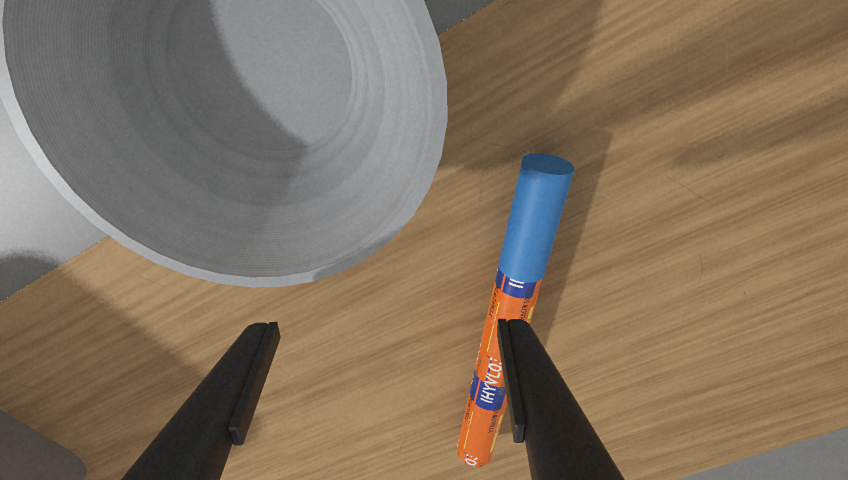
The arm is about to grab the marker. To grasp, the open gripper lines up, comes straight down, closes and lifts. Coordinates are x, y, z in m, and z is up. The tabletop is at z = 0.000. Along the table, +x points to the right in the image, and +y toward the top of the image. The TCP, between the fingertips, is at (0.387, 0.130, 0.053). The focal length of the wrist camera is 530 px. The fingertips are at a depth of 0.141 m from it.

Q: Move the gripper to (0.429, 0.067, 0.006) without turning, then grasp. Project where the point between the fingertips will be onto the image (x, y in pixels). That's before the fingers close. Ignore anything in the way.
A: (505, 367)

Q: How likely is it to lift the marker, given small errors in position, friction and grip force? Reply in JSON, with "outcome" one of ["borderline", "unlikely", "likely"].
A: {"outcome": "likely"}

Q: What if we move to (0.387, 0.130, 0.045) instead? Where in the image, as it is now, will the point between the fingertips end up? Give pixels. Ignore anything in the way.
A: (389, 309)

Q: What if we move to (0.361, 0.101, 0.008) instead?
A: (329, 305)

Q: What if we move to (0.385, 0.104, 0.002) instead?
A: (395, 288)

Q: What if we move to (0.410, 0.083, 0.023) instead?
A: (462, 372)
